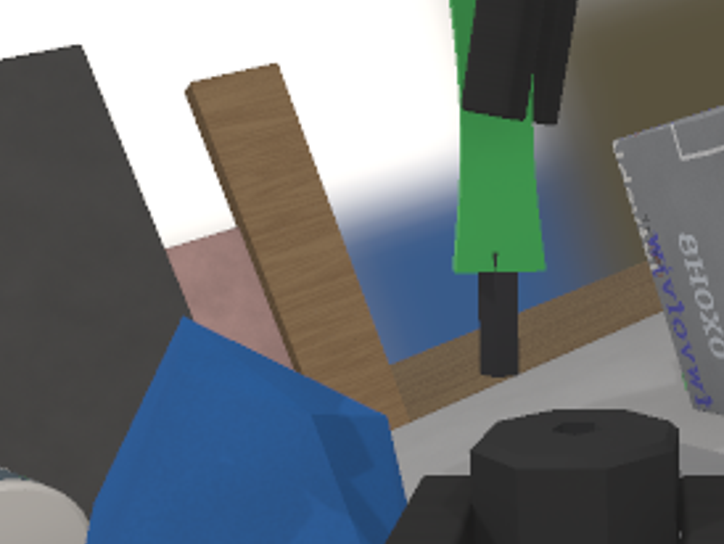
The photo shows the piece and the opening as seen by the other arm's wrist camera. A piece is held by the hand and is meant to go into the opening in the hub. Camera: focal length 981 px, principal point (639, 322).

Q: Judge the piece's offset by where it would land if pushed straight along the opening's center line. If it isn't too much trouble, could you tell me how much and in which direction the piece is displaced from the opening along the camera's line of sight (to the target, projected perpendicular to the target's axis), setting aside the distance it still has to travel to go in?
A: 20.0 mm away from the camera

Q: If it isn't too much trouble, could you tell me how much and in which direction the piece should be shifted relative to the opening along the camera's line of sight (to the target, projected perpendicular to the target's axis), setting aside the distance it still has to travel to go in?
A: 20.0 mm toward the camera

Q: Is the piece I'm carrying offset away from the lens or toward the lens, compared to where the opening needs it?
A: It's offset away from the lens.

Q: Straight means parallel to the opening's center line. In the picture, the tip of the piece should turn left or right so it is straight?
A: right

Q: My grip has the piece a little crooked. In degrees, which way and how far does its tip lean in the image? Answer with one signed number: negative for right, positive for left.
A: 2°

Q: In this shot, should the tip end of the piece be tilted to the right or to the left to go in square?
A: It should be tilted to the right.

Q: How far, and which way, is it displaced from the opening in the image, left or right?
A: 11.0 mm left
